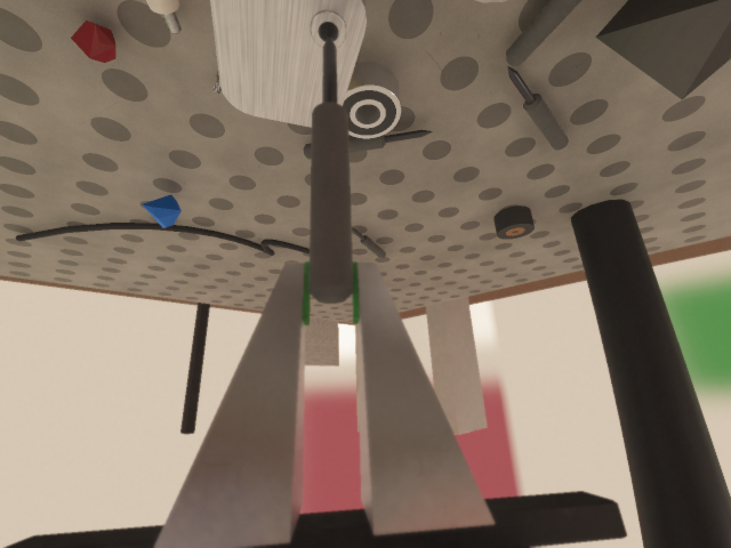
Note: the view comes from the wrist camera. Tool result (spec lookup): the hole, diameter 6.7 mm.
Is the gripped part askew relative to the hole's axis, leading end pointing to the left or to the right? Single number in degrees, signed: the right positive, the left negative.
0
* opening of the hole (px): (328, 32)
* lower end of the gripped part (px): (329, 34)
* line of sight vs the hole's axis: 34°
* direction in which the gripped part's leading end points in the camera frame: [-0.04, -0.94, 0.33]
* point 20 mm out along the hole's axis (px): (328, 77)
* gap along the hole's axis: 2 mm
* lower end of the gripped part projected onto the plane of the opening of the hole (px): (329, 30)
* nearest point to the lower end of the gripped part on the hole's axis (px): (328, 36)
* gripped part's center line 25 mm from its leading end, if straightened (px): (329, 93)
